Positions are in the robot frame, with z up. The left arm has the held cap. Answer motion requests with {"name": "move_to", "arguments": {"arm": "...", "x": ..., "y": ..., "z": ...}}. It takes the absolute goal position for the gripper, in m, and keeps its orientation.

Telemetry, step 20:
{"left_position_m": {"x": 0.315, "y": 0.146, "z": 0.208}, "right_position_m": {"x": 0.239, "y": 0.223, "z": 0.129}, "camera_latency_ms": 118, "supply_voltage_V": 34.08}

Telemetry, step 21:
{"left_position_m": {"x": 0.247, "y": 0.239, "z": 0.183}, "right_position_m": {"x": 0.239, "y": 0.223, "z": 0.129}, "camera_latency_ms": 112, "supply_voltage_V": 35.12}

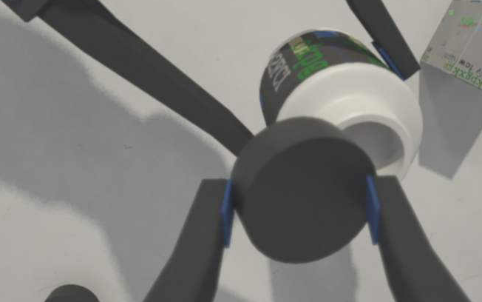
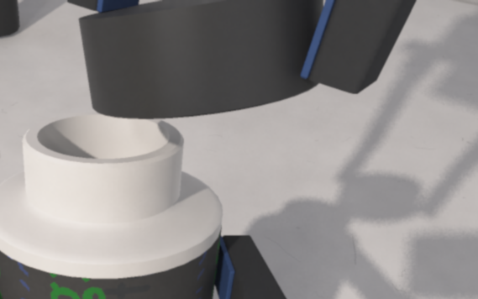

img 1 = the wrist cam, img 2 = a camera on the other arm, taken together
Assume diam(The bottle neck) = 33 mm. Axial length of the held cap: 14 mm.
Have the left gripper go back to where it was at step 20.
{"name": "move_to", "arguments": {"arm": "left", "x": 0.315, "y": 0.146, "z": 0.208}}
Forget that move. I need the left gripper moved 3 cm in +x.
{"name": "move_to", "arguments": {"arm": "left", "x": 0.277, "y": 0.239, "z": 0.183}}
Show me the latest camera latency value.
112 ms
